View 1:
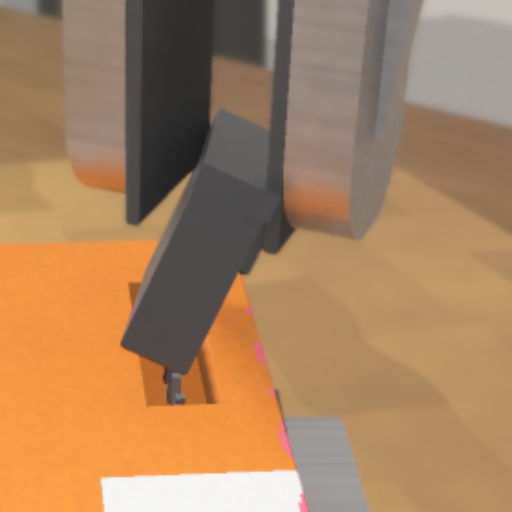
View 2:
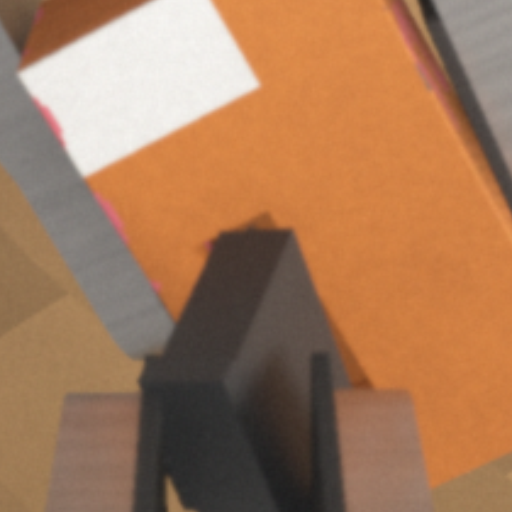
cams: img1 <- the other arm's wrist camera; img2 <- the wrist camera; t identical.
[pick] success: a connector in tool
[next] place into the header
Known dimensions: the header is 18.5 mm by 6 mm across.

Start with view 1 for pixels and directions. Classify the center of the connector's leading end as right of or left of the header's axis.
Left
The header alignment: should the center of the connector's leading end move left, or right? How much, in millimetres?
Right, 1 mm
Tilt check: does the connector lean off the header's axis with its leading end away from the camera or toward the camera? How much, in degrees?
Toward, 10°
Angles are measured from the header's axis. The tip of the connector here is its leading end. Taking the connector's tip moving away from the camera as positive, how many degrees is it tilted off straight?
-10°
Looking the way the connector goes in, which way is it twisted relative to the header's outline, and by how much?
Clockwise, 14°
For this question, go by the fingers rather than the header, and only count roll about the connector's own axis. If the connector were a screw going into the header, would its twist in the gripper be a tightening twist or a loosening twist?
It would be a loosening twist of 18 degrees.
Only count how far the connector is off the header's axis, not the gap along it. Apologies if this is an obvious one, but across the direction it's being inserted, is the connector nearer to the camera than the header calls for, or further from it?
nearer
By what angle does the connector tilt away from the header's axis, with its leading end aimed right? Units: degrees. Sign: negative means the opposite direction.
-23
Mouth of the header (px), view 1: [173, 339]
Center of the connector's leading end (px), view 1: [163, 321]
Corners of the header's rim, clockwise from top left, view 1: [128, 283], [195, 280], [224, 403], [146, 406]
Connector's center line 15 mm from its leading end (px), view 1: [243, 157]
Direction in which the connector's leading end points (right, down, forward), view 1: [-0.40, 0.85, 0.33]
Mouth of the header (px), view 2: [292, 330]
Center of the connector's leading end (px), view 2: [294, 323]
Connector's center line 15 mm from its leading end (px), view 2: [230, 480]
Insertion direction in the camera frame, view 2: [0.01, -0.40, 0.92]
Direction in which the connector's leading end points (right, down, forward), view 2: [0.31, -0.64, 0.71]
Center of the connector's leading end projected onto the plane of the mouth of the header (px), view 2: [294, 304]
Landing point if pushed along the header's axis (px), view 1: [162, 351]
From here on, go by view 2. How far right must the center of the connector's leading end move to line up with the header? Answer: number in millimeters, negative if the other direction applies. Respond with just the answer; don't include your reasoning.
0
